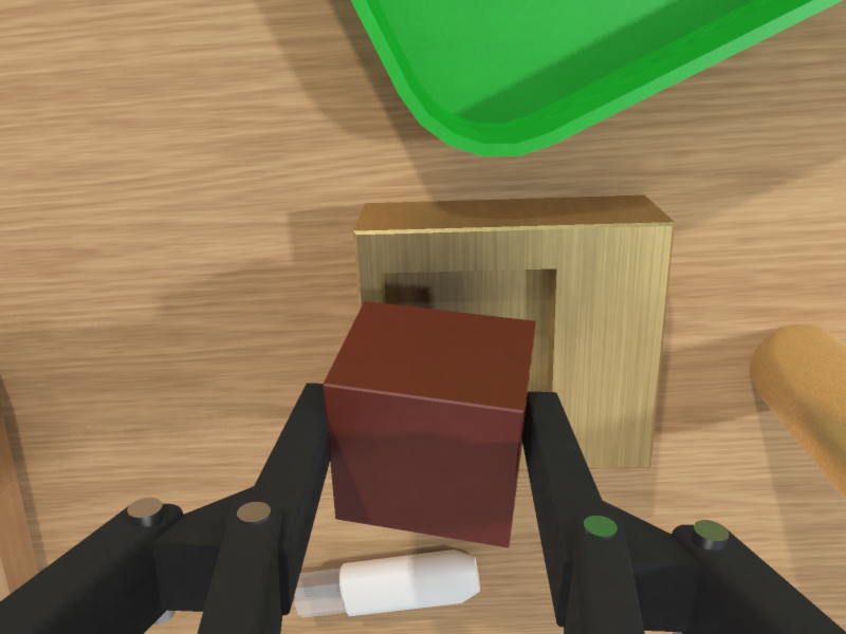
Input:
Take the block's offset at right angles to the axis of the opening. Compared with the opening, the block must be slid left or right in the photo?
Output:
Right

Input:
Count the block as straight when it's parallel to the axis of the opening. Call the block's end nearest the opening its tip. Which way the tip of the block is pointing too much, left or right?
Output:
It points too much to the right.

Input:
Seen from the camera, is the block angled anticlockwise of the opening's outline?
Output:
No

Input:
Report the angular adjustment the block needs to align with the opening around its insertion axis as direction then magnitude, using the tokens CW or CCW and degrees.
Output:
CCW 3.7

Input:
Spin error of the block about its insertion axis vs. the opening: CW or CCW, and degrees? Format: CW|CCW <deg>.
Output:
CW 3.7

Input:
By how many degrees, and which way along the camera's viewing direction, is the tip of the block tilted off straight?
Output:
10.6° toward the camera

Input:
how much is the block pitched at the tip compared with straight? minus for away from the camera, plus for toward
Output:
+10.6°
